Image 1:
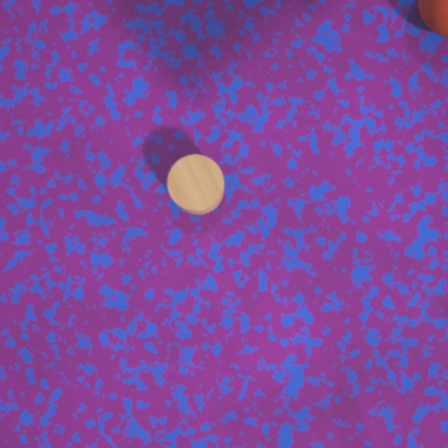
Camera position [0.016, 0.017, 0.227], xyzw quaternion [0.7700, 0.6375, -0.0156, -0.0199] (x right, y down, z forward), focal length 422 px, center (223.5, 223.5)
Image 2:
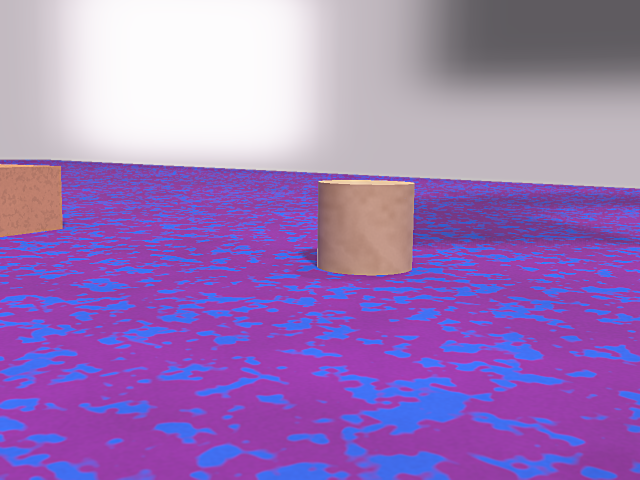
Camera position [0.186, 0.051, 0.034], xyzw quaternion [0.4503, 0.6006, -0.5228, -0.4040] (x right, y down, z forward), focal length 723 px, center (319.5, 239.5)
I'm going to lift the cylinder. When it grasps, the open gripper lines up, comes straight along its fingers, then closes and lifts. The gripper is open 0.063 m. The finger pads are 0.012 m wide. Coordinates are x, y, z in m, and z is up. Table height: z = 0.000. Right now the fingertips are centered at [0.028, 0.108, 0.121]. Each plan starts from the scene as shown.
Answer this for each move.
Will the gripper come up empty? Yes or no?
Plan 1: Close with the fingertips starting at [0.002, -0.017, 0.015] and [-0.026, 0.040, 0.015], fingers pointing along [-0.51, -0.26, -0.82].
No
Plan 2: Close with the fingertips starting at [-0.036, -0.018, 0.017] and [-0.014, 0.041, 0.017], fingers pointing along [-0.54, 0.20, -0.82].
No
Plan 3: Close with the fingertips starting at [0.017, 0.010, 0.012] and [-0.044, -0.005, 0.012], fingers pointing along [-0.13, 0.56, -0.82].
No
